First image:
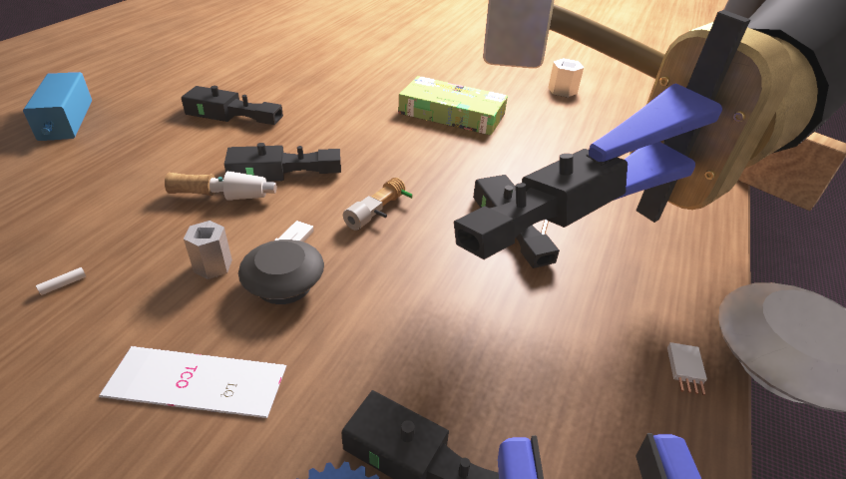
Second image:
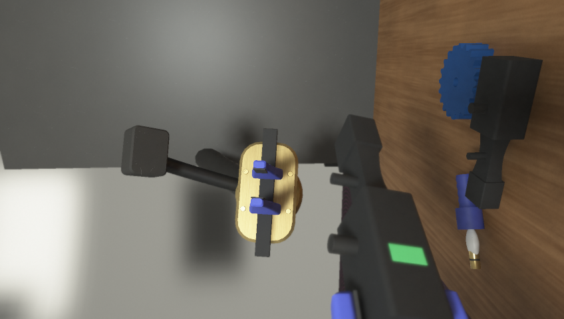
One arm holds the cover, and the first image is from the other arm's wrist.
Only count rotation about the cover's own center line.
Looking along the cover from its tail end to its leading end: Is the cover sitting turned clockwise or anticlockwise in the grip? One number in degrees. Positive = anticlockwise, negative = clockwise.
-16
